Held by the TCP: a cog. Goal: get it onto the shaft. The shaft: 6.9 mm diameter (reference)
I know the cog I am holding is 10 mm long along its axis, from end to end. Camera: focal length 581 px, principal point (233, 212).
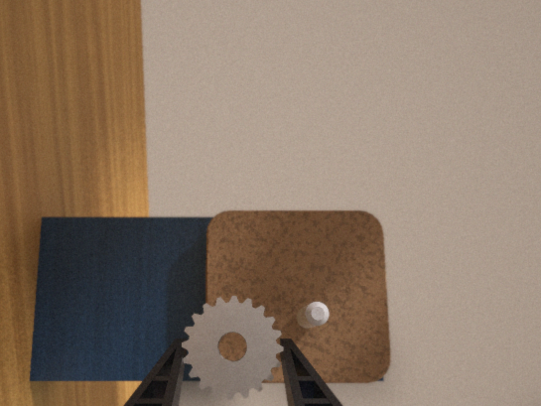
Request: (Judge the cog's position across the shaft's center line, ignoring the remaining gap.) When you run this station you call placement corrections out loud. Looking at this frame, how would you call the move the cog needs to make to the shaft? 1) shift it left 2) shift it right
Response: 2
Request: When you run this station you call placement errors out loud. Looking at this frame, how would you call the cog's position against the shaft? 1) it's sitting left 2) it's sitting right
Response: 1
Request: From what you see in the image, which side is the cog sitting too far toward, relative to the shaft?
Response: The left
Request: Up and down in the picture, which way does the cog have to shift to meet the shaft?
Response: Up
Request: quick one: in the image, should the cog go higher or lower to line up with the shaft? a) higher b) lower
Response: a
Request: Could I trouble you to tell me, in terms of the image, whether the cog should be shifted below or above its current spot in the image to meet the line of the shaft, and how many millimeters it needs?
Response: Above, 9.4 mm
